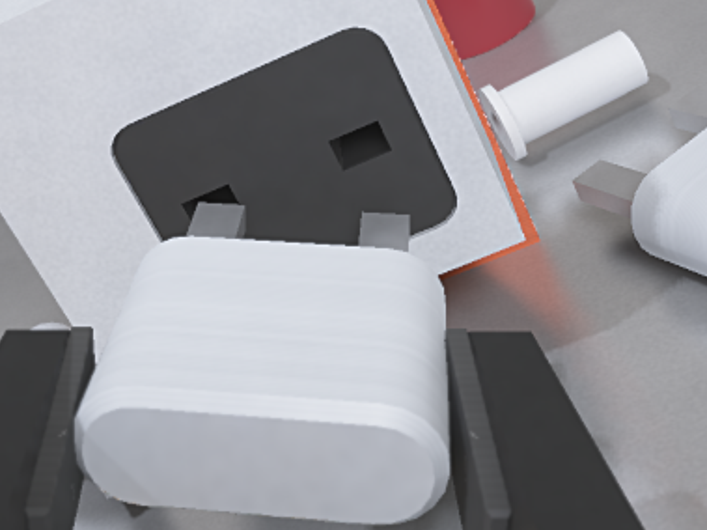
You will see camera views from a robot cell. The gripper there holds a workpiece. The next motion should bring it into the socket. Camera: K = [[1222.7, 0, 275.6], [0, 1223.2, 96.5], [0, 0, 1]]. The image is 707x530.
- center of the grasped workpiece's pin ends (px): (303, 220)
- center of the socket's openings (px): (285, 177)
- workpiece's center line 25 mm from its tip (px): (283, 322)
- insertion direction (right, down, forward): [0.01, -0.39, 0.92]
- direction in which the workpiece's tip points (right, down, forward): [0.11, -0.38, 0.92]
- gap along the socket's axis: 2.6 mm
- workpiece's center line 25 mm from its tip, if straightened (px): (306, 324)
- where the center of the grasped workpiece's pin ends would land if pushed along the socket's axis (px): (303, 211)
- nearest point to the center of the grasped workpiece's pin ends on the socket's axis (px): (285, 186)

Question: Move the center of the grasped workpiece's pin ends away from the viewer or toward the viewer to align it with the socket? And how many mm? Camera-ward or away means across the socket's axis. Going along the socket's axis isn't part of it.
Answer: 5.1 mm toward

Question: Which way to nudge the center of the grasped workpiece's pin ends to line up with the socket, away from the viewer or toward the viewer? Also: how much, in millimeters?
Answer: 5.1 mm toward

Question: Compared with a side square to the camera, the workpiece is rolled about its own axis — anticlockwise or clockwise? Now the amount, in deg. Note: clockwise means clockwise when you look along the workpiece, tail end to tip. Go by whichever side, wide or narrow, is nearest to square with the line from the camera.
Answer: 9 degrees anticlockwise

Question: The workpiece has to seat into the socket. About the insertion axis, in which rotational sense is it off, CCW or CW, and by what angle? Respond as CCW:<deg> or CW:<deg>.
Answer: CW:26

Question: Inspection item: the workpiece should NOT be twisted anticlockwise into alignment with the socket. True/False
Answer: False
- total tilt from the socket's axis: 6 degrees
